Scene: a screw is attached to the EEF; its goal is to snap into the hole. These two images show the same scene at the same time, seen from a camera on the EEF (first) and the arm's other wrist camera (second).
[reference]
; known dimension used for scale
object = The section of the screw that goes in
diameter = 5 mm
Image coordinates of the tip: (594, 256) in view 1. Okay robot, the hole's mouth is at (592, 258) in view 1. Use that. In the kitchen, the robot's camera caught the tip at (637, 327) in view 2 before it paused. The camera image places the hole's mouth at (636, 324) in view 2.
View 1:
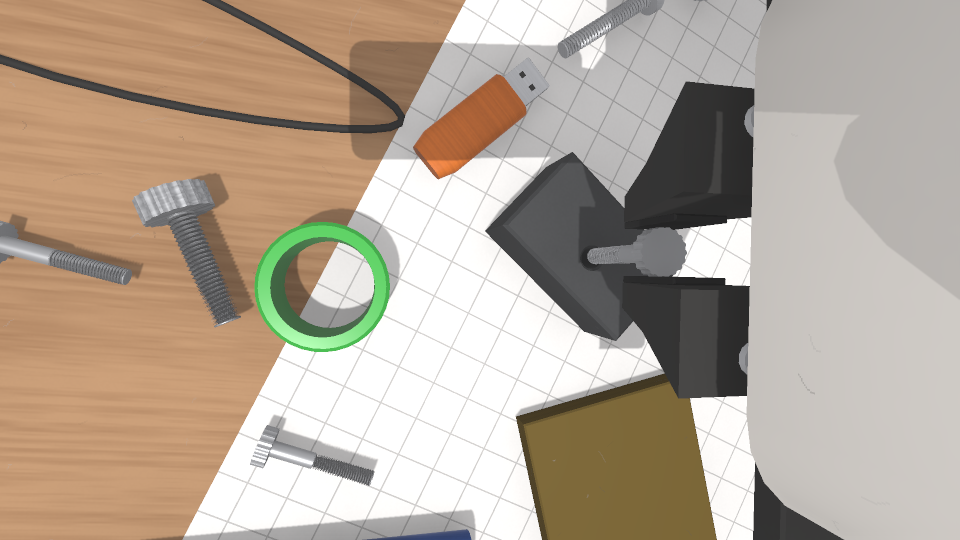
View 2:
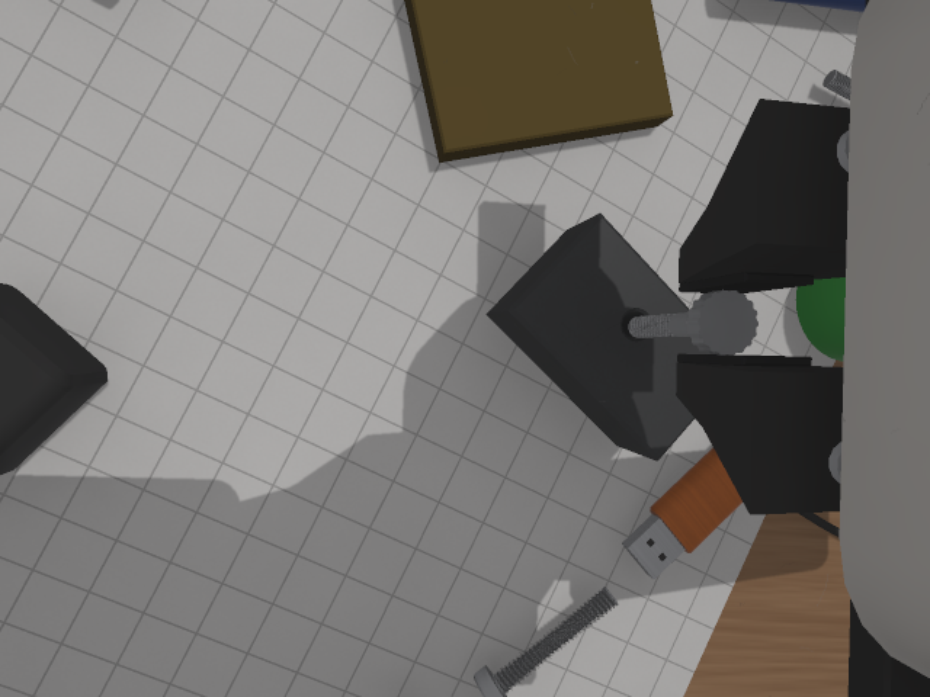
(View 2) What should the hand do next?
It's lined up and straight, so slide it straight in.
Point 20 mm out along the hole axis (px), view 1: (625, 256)
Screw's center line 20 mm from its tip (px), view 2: (681, 324)
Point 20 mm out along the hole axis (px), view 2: (679, 322)
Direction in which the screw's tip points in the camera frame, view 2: [-0.20, -0.02, 0.98]
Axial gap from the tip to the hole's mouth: 1.1 mm
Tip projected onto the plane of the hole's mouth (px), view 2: (635, 327)
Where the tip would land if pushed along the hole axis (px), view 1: (592, 256)
